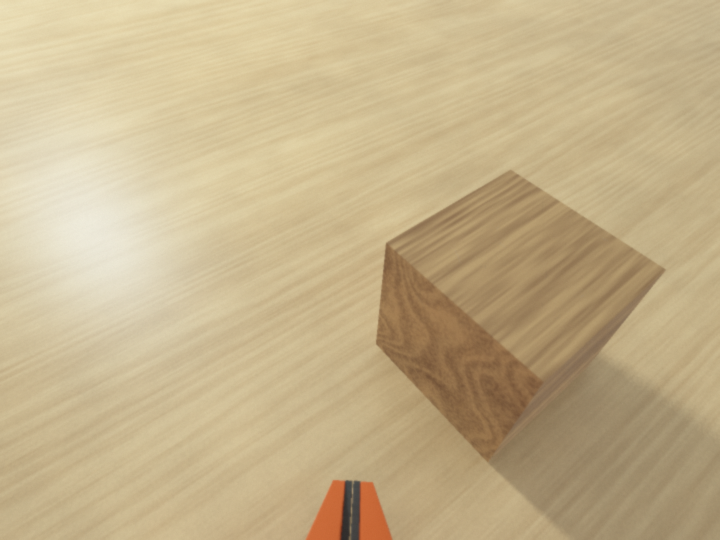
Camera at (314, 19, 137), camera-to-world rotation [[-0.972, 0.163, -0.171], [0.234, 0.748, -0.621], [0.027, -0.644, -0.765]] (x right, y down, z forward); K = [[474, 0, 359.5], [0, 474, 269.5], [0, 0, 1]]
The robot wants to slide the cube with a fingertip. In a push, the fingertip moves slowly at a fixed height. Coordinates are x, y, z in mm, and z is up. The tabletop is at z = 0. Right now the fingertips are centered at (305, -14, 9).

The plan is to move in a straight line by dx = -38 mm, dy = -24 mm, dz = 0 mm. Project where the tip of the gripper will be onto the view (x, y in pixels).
(459, 375)

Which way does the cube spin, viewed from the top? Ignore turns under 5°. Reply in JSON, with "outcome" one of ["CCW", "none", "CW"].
{"outcome": "none"}

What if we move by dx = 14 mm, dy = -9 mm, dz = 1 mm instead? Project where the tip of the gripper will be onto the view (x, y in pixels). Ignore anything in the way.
(292, 467)

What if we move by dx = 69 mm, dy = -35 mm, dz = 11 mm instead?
(58, 403)
